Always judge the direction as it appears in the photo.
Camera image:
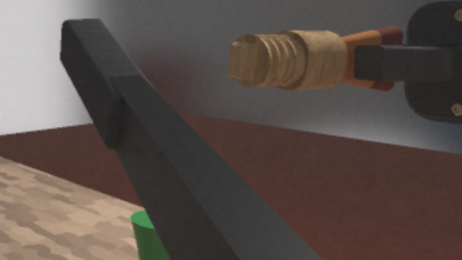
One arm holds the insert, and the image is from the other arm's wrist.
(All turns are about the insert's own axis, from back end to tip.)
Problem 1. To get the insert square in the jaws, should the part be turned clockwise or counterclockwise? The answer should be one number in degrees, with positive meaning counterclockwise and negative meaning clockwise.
9
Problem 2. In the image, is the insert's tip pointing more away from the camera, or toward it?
toward
